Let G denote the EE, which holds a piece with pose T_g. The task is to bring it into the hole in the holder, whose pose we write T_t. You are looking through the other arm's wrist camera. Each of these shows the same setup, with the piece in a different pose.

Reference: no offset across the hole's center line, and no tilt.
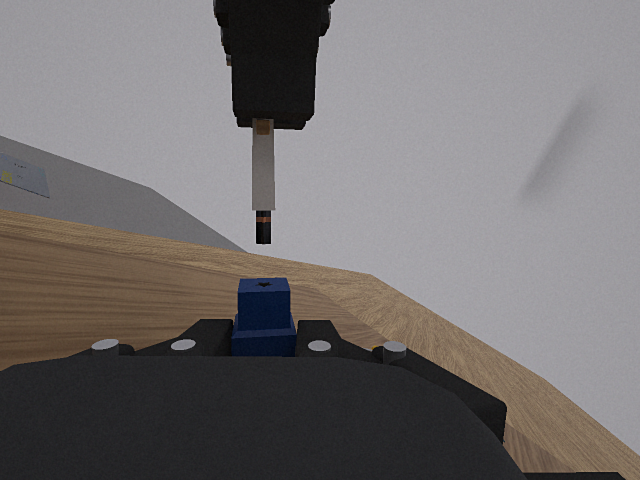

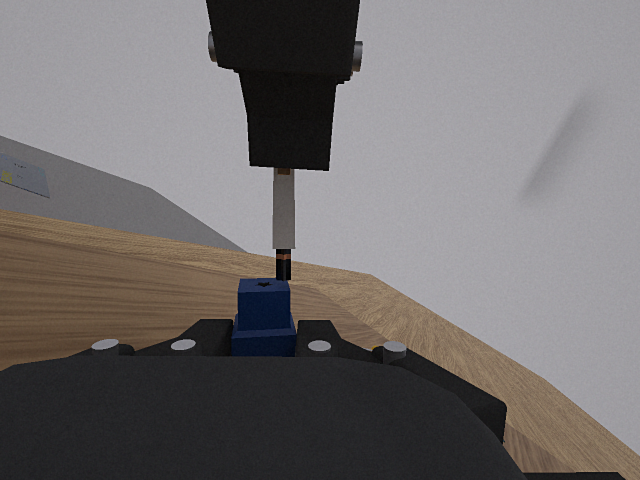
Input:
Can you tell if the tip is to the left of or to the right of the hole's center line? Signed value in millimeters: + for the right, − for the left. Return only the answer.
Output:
5
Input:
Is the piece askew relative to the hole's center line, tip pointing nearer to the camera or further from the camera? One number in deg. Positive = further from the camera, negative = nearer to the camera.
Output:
0
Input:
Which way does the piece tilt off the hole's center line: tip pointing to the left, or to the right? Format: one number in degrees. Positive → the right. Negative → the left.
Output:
0
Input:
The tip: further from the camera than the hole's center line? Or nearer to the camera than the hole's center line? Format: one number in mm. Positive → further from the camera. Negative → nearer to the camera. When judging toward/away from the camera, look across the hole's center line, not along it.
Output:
-1
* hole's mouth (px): (263, 284)
